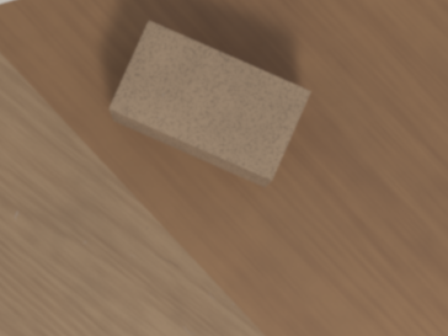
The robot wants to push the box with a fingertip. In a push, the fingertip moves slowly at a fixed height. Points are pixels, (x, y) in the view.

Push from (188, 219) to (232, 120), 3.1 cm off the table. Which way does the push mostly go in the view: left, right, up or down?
up

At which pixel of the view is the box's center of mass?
(208, 106)

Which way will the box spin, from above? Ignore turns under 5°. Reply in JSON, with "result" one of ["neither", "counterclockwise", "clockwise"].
{"result": "counterclockwise"}
